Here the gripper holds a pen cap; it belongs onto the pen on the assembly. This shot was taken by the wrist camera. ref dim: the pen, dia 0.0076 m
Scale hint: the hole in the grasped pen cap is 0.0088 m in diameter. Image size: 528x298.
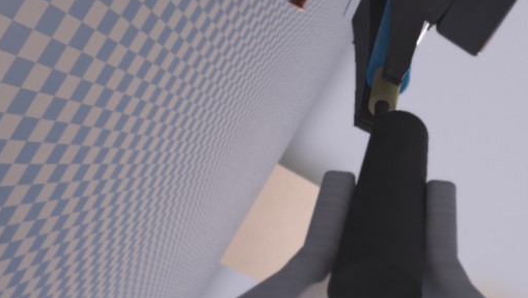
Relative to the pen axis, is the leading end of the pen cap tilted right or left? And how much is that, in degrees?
1 degree right
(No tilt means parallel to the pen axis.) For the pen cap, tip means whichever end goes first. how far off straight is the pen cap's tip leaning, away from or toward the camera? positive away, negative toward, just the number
+6°
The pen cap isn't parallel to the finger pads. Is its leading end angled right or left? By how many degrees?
1 degree right
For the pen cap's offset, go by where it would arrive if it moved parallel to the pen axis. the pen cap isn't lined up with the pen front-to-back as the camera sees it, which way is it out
forward, toward the camera
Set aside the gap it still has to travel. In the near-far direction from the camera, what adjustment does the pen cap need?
Move it farther from the camera.
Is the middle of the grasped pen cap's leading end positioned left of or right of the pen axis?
Right
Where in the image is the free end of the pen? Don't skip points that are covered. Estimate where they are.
(377,128)
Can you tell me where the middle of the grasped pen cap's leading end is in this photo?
(400,136)
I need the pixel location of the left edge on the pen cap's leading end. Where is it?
(371,131)
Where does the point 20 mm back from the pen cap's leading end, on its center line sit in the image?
(392,185)
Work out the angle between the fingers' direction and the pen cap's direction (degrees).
10
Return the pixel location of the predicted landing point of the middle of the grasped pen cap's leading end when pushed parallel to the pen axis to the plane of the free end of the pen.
(401,121)
